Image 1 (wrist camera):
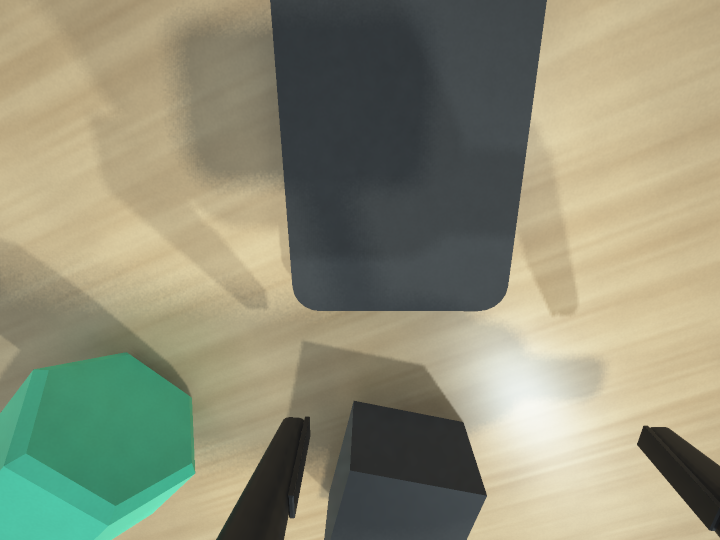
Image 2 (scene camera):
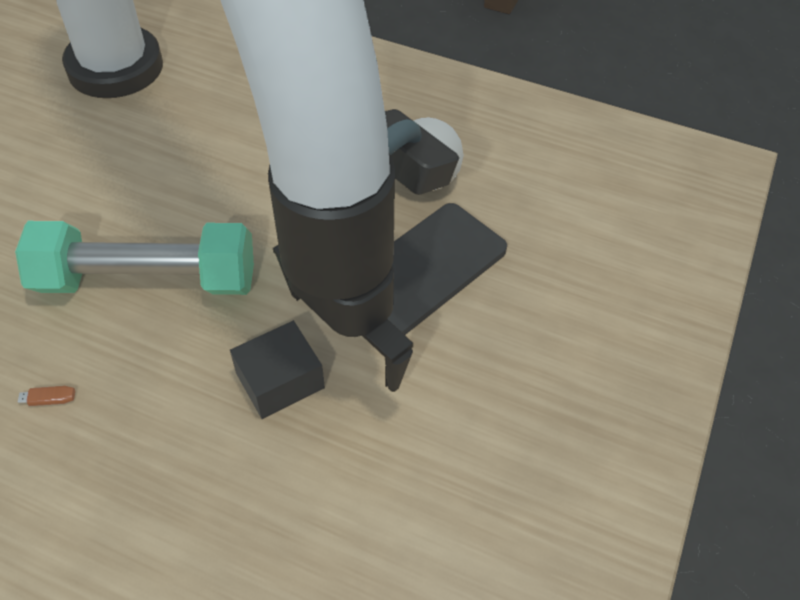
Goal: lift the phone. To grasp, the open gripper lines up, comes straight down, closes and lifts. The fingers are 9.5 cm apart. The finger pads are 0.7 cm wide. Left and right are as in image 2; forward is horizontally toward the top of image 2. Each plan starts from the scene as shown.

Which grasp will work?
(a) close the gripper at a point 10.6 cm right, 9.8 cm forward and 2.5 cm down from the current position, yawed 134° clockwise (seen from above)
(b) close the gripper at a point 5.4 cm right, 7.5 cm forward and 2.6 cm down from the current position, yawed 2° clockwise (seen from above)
(b)

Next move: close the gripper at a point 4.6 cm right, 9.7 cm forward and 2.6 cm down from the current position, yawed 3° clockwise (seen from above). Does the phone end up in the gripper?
No.

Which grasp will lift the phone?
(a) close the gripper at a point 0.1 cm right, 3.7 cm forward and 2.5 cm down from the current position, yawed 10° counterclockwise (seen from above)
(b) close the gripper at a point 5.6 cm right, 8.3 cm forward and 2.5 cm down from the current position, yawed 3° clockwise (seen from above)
(b)

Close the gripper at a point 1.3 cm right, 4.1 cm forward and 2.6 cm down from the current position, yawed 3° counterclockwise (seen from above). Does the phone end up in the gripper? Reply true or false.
true

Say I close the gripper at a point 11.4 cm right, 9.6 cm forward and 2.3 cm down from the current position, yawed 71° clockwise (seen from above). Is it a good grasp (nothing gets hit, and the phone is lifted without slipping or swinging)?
No

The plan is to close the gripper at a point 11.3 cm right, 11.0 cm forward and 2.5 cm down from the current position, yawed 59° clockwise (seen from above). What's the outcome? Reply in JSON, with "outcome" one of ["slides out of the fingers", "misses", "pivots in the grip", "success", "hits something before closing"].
{"outcome": "slides out of the fingers"}
